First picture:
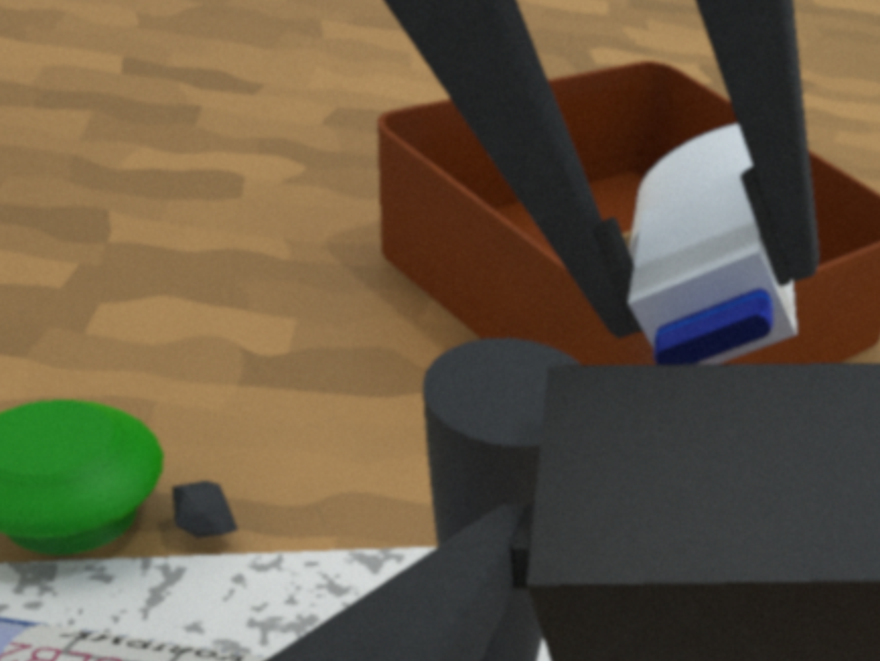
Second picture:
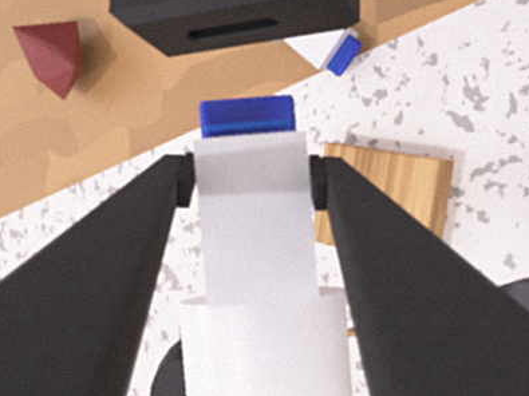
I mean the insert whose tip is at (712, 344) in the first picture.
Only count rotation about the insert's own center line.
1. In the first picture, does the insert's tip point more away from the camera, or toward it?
toward
